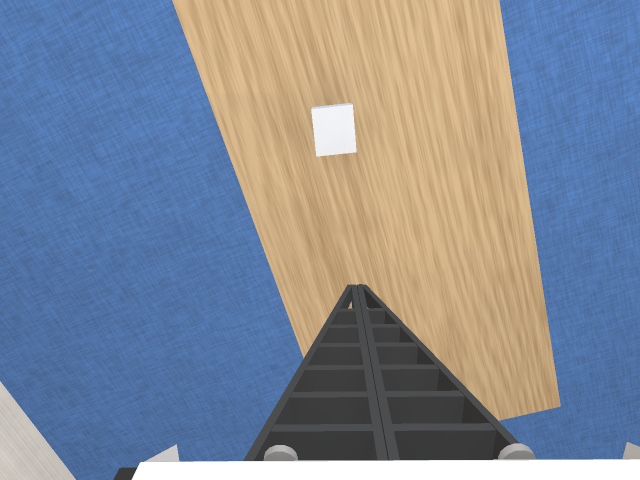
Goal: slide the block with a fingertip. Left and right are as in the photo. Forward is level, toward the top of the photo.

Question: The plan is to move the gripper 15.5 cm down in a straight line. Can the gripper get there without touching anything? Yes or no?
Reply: Yes
